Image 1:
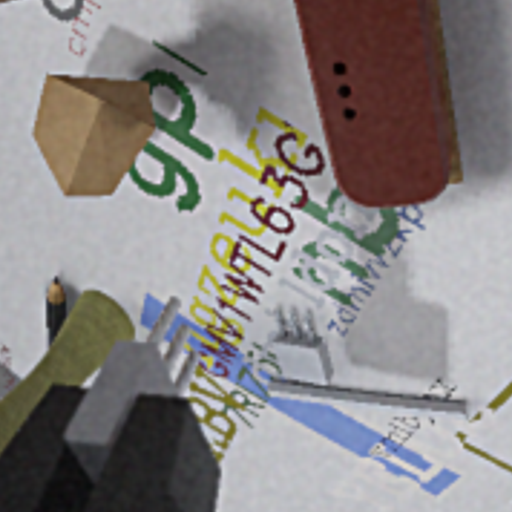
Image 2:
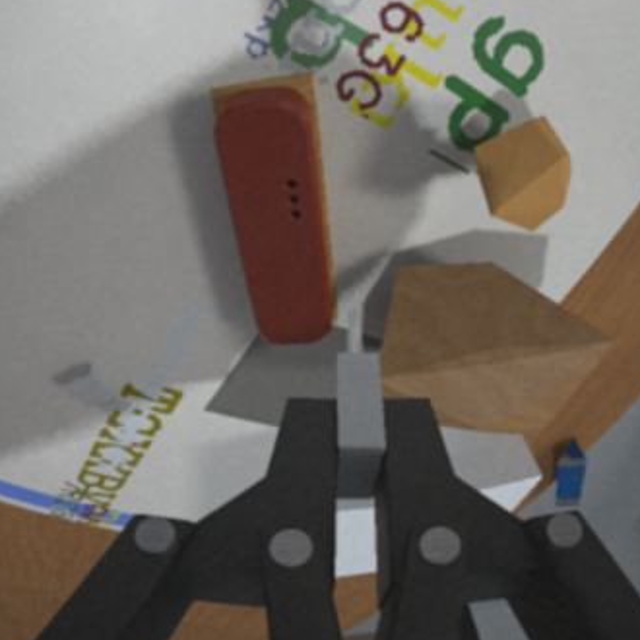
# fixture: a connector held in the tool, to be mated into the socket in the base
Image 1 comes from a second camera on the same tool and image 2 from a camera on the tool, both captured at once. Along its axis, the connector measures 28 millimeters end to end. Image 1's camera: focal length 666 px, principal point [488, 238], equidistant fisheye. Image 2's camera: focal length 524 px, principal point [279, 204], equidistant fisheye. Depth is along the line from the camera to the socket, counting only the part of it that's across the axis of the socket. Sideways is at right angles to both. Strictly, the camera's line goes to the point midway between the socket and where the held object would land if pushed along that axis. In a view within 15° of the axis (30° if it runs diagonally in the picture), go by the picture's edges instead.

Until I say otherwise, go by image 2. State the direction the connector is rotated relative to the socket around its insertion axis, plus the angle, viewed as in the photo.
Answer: clockwise, 6°
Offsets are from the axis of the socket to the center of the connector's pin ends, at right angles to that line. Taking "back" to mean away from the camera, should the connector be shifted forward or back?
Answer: back
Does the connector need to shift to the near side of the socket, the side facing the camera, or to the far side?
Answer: far
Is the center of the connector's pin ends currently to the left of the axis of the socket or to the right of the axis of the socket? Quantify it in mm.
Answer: right, 13.3 mm
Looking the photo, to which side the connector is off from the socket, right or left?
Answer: Right
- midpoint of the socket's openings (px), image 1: [344, 92]
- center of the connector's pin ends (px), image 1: [185, 329]
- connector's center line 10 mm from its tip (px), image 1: [160, 378]
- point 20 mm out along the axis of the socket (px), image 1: [322, 133]
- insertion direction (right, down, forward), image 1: [0.01, -0.56, 0.83]
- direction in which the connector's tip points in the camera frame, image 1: [0.01, -0.56, 0.83]
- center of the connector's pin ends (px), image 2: [352, 334]
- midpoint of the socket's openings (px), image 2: [293, 200]
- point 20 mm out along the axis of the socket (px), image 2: [289, 242]
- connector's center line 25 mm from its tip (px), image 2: [356, 459]
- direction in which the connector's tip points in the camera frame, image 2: [0.07, -0.54, 0.84]
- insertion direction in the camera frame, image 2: [0.07, -0.54, 0.84]
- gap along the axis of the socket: 60.8 mm
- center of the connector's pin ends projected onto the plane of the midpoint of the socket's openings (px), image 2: [342, 166]
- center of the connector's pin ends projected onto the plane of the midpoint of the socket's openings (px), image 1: [289, 140]
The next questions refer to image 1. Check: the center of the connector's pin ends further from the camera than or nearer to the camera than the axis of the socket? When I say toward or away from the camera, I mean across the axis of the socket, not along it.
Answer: further
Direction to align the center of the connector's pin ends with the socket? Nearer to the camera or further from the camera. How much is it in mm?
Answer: nearer, 16.4 mm
